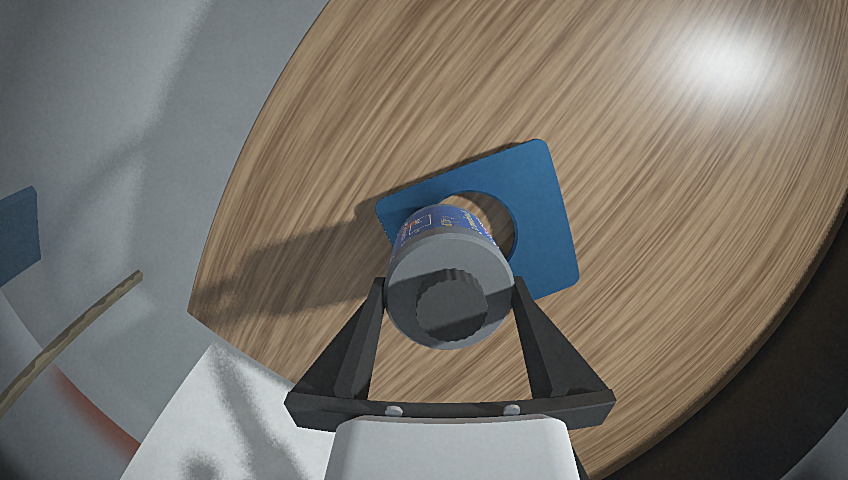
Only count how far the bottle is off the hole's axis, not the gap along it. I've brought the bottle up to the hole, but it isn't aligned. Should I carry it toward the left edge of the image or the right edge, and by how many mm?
The right edge, 18.4 mm

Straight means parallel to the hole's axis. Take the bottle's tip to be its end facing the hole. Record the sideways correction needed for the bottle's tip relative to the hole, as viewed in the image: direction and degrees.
Right, 2.4°

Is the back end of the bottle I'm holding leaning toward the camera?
Yes.

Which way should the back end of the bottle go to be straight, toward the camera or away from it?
Away from the camera, by 5.1°.
